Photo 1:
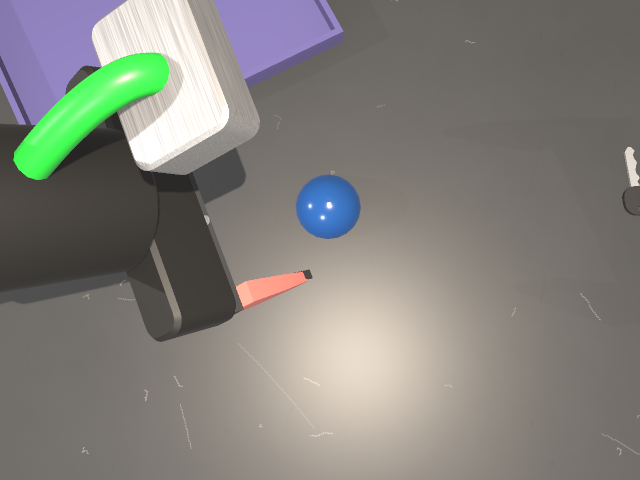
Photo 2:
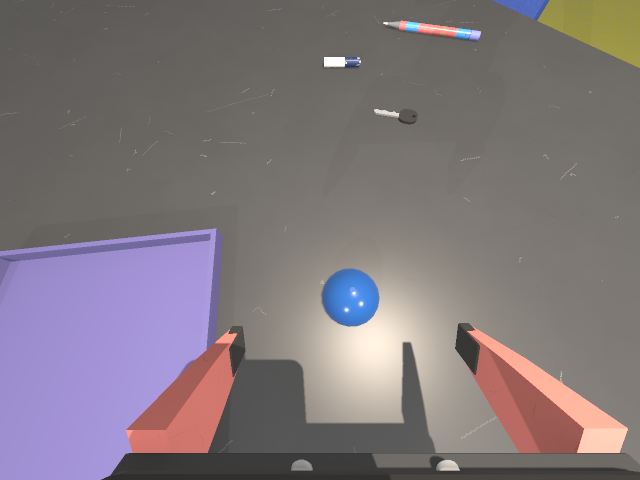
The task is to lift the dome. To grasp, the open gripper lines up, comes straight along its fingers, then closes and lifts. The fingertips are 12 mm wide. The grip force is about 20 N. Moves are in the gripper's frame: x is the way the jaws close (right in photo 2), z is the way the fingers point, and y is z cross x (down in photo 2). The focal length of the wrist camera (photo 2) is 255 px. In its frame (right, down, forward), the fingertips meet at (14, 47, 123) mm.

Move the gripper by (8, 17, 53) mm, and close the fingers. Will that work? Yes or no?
No
